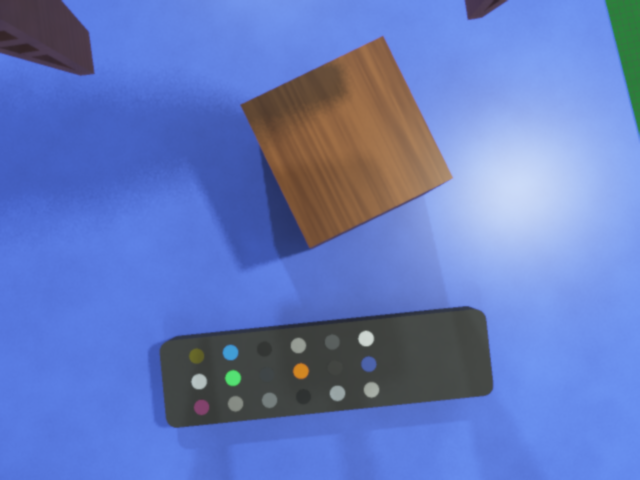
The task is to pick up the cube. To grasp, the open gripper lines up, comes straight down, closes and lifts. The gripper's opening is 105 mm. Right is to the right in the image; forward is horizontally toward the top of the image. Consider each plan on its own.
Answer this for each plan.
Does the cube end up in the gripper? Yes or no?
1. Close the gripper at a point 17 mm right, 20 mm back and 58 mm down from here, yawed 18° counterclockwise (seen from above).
No
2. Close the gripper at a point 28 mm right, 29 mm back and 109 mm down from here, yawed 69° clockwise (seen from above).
Yes
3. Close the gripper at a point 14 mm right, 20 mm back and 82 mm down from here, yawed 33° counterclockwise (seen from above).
Yes
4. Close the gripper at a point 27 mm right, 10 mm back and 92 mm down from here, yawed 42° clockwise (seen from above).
Yes
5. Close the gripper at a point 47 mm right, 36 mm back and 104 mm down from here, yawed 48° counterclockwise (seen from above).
No
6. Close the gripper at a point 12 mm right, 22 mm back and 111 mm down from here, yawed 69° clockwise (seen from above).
Yes
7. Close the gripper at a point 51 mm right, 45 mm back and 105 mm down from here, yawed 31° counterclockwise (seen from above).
No
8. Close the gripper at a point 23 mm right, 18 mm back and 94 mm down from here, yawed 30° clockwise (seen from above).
Yes
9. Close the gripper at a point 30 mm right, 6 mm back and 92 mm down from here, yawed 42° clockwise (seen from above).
Yes
